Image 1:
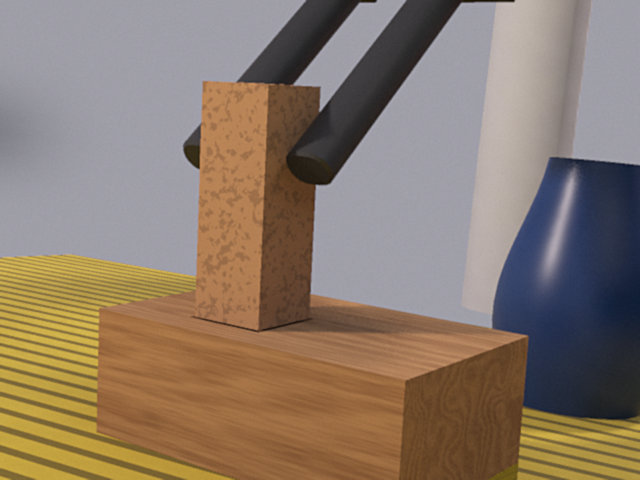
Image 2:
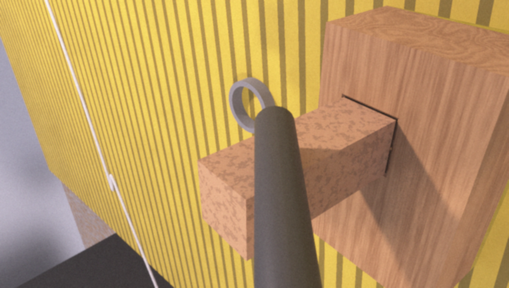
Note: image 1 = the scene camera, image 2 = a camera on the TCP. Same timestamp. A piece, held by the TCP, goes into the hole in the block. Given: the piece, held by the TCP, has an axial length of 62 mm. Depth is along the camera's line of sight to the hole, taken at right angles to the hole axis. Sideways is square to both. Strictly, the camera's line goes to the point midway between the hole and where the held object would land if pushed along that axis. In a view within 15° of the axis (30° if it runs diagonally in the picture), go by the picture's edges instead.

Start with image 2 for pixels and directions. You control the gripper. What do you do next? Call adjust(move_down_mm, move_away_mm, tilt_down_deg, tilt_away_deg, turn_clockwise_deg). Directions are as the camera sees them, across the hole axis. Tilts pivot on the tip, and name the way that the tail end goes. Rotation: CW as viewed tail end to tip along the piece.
adjust(0.0, 0.0, 0, 0, 0)
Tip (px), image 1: [252, 317]
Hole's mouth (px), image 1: [252, 317]
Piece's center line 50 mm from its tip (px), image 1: [260, 129]
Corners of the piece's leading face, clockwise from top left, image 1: [194, 316], [247, 305], [309, 318], [258, 330]
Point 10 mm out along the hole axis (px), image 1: [254, 281]
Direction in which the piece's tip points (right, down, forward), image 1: [-0.05, 0.99, 0.14]
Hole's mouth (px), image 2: [364, 135]
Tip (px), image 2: [363, 135]
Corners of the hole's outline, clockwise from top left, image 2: [343, 96], [396, 120], [384, 174], [336, 147]
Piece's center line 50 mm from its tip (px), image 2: [254, 192]
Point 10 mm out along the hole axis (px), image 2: [345, 145]
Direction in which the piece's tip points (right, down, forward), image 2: [0.77, -0.34, 0.53]
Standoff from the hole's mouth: 0.2 mm
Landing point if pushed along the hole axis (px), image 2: [364, 135]
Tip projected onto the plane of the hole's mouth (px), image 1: [252, 317]
